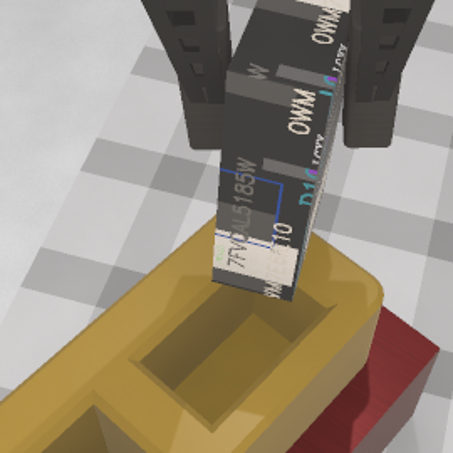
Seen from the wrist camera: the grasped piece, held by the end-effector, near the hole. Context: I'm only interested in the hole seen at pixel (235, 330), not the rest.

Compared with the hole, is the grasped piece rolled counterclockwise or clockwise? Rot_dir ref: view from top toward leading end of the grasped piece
counterclockwise
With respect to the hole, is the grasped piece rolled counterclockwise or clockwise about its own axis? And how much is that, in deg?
counterclockwise, 27°
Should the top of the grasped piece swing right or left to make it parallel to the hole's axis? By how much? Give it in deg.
left, 3°
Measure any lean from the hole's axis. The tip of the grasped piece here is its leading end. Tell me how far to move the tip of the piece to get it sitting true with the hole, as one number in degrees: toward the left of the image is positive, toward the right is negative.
-3°
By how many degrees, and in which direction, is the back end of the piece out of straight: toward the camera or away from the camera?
5°, away from the camera
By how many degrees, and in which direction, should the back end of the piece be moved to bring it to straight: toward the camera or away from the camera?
5°, toward the camera
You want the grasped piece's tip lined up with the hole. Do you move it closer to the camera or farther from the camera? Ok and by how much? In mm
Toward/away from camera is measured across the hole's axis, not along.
closer, 24 mm
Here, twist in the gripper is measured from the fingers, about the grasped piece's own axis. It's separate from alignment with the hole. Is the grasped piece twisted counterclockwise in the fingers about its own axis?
no
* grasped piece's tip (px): (270,234)
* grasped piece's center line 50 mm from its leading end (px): (292,85)
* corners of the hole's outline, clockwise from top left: (138,358), (255,250), (327,304), (212,421)
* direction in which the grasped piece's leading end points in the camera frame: [-0.11, 0.63, 0.77]
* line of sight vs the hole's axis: 28°
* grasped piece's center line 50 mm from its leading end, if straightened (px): (278,98)
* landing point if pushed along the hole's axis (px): (269,249)
